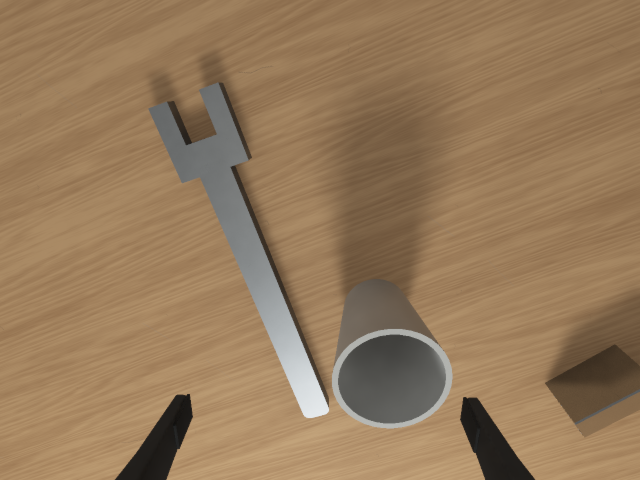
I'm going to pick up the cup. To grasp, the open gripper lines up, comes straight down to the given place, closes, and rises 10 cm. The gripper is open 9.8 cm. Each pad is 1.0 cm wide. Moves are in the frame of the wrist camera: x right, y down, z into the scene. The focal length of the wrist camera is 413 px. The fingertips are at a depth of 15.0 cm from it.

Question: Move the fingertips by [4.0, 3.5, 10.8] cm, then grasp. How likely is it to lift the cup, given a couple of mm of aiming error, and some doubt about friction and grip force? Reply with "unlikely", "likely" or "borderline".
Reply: borderline

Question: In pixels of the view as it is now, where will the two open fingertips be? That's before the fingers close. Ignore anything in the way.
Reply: [308, 392] and [465, 393]
